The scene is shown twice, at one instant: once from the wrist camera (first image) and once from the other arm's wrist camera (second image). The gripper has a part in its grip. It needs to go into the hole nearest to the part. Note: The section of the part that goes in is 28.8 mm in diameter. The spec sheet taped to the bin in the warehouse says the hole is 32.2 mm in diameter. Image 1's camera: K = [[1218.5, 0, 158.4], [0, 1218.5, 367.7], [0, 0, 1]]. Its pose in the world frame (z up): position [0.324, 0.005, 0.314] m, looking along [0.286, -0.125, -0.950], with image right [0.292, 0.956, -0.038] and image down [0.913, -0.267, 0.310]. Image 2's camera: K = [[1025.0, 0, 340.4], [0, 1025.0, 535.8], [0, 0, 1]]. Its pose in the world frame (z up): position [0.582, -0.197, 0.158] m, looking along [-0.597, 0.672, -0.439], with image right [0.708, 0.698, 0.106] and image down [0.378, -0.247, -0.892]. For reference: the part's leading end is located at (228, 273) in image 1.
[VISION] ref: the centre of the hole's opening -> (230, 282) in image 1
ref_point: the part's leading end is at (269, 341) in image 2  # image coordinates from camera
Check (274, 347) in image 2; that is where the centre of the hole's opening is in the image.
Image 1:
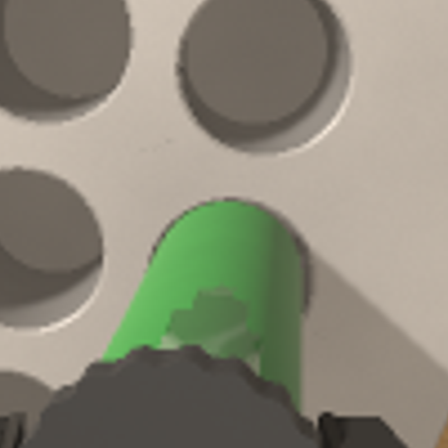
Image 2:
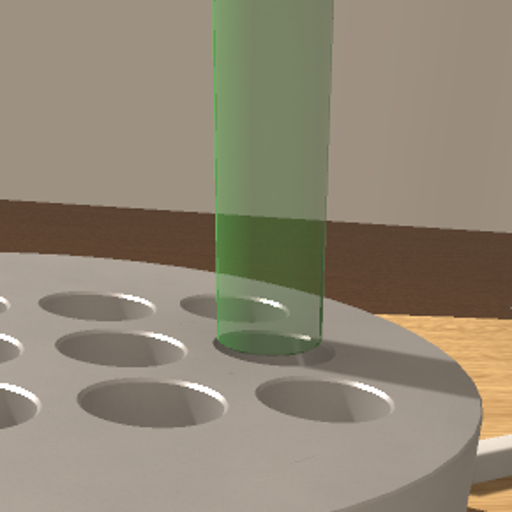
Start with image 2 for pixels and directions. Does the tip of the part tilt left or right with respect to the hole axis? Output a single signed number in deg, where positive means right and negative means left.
4

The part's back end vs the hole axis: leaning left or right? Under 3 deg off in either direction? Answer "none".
Left

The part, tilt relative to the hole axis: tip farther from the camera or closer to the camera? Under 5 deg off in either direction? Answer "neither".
neither

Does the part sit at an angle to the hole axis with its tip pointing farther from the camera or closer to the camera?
Farther
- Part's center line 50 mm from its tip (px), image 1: (210, 347)
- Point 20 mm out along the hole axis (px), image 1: (232, 309)
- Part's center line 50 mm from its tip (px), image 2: (271, 149)
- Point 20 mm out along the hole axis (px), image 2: (280, 274)
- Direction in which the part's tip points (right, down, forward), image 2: [-0.04, 0.88, 0.47]
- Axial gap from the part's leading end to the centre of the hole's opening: 1.1 mm
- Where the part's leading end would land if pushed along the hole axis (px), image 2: (269, 345)
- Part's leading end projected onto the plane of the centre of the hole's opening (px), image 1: (227, 272)
